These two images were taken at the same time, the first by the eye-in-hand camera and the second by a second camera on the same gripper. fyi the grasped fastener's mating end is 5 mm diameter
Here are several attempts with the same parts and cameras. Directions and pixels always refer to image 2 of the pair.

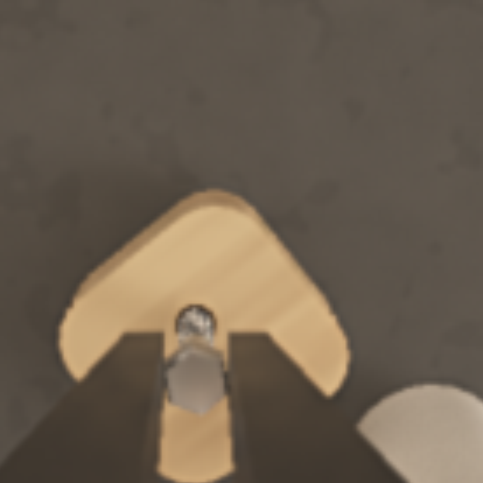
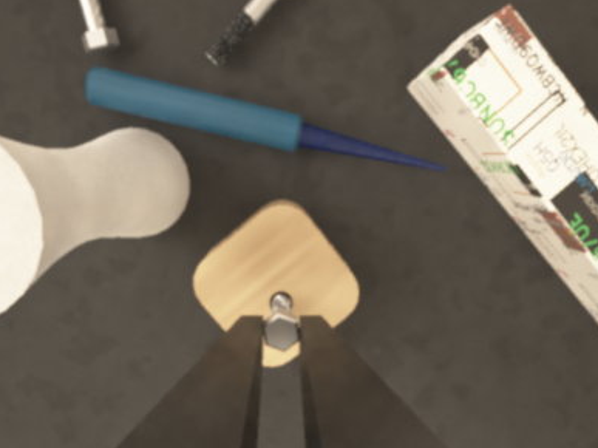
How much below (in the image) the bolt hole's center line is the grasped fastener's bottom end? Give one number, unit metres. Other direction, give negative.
0.0000
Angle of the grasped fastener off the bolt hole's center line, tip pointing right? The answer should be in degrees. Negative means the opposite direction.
0
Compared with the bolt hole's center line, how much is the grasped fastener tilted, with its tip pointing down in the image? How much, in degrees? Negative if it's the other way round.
0
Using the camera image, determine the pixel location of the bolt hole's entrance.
(281, 303)
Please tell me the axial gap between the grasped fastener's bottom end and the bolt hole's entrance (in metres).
0.0001 m

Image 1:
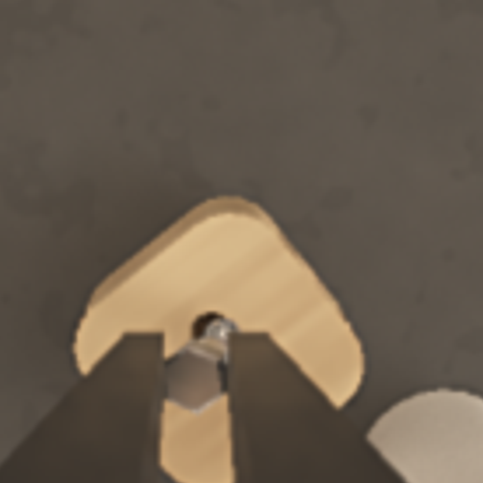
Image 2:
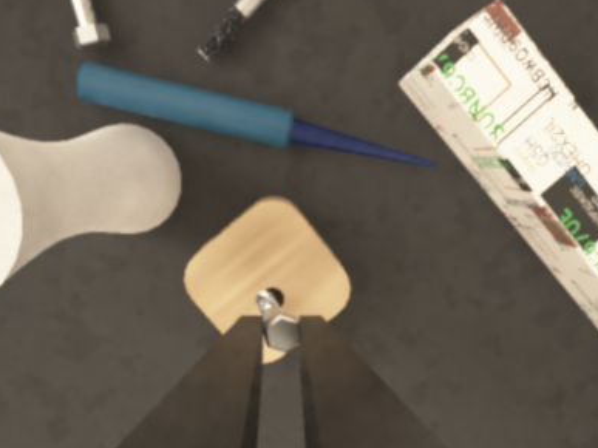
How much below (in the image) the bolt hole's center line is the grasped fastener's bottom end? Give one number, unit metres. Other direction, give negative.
-0.0001
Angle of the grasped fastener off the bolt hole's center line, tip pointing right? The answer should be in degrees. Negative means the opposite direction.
-10
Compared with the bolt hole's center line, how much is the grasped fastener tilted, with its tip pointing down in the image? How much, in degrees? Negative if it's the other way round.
-3
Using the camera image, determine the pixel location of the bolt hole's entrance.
(272, 299)
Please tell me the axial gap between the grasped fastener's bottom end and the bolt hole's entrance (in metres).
0.0006 m

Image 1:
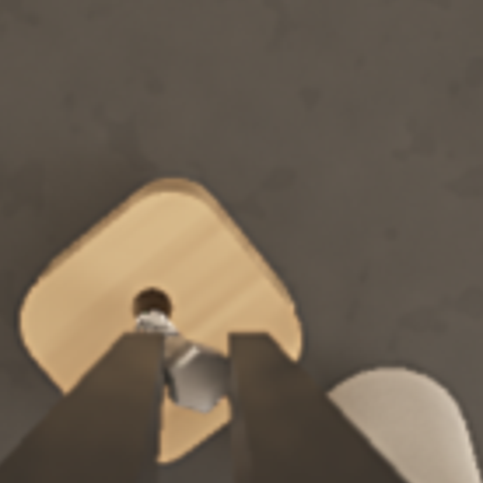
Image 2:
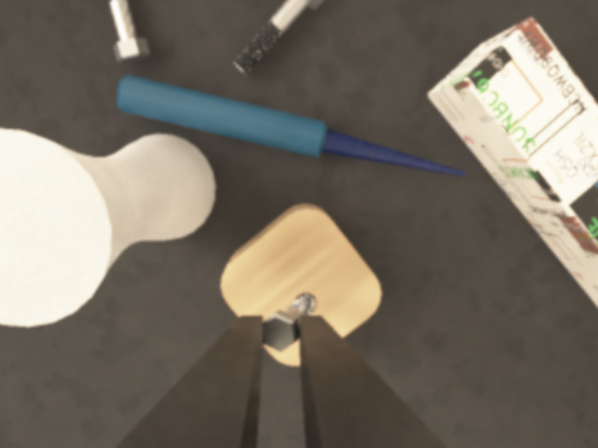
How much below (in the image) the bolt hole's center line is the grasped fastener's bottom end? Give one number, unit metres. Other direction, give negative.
-0.0017
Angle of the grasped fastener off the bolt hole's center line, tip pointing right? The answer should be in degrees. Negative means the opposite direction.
15
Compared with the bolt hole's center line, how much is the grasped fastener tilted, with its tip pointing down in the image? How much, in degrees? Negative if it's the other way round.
0
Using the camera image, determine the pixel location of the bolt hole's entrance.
(305, 304)
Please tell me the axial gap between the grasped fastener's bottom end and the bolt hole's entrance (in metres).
0.0059 m

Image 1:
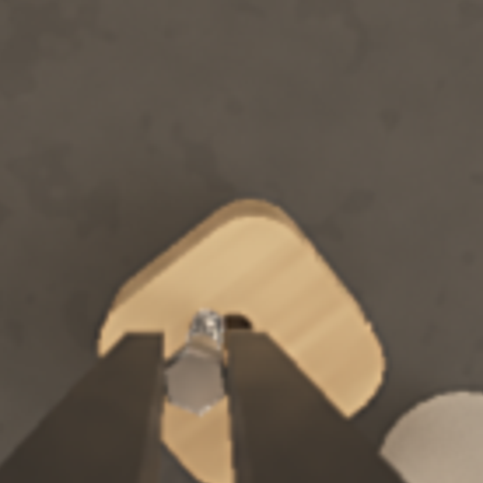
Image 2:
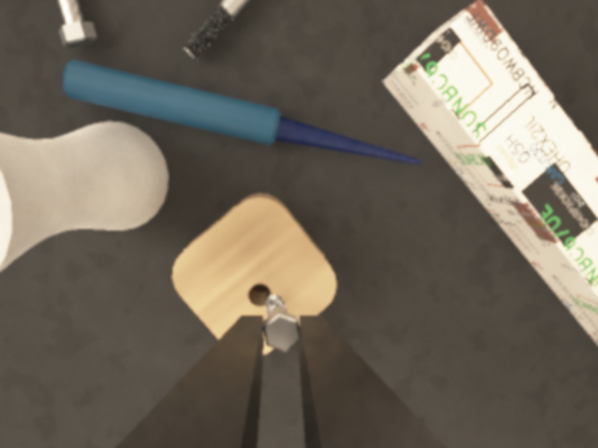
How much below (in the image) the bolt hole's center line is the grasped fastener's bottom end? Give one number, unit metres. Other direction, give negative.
0.0018
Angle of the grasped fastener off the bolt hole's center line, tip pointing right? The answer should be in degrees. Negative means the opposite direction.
-3
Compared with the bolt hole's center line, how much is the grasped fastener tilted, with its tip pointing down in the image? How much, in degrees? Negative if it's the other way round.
0
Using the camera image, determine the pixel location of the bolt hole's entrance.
(259, 295)
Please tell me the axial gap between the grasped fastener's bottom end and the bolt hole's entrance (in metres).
0.0022 m
